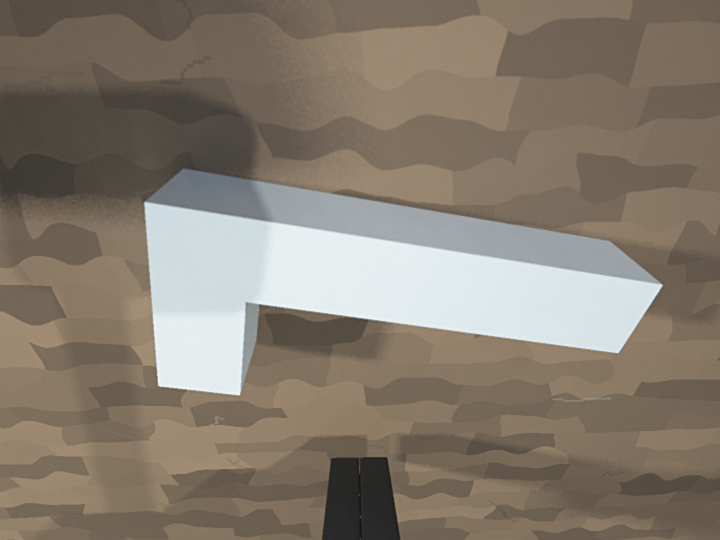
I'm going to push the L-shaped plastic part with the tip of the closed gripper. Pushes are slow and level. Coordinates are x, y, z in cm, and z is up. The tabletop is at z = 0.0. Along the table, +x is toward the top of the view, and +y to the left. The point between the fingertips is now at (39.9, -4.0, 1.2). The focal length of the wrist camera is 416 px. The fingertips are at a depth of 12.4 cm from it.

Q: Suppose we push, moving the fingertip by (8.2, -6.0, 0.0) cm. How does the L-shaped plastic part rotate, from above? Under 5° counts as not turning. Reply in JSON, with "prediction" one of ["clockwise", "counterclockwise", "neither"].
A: {"prediction": "counterclockwise"}

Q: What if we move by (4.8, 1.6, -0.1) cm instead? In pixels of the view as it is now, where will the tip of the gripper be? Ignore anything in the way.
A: (291, 345)
